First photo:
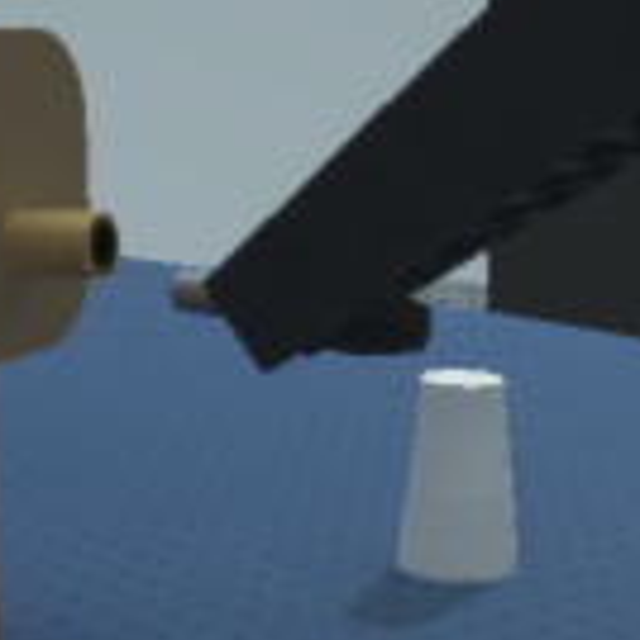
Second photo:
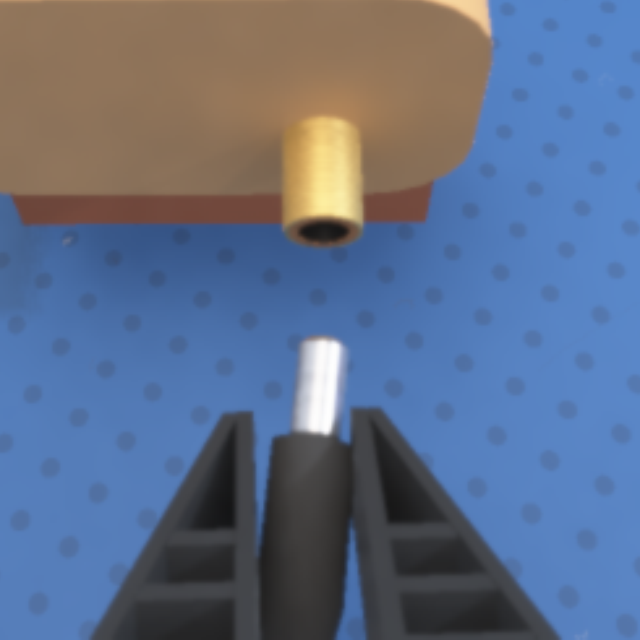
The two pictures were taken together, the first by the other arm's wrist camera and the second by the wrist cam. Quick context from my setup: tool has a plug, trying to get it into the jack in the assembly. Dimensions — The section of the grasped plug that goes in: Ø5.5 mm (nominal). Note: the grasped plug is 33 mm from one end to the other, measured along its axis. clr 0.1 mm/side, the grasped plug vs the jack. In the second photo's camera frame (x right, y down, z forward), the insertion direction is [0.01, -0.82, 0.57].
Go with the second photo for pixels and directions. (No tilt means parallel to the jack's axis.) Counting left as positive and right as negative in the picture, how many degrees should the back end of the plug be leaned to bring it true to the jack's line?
-7°

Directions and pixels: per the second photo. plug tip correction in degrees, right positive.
-7

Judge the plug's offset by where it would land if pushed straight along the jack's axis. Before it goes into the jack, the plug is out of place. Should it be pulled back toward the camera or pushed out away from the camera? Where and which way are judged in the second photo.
Pulled back

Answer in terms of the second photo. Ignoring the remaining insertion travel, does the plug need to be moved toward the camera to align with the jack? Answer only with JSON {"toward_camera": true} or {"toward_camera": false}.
{"toward_camera": true}

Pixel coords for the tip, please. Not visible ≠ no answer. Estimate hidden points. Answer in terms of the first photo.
(178, 289)

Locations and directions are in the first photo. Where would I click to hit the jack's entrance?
(102, 245)

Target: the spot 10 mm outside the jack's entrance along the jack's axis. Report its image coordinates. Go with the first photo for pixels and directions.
(174, 248)

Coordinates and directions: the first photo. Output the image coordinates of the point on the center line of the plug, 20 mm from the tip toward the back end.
(320, 311)

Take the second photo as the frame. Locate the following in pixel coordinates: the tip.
(324, 340)

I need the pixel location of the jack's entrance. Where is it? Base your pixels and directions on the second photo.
(323, 231)

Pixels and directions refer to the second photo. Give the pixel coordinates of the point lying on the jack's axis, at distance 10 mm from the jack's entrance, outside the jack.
(325, 319)

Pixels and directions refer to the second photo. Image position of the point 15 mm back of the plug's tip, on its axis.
(310, 485)

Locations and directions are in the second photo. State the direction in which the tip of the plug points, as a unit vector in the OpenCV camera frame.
[0.12, -0.85, 0.51]

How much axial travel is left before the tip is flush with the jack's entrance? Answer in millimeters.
10 mm

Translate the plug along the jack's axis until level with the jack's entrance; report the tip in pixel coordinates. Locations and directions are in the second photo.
(322, 251)

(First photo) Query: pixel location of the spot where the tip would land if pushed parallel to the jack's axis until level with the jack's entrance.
(103, 286)
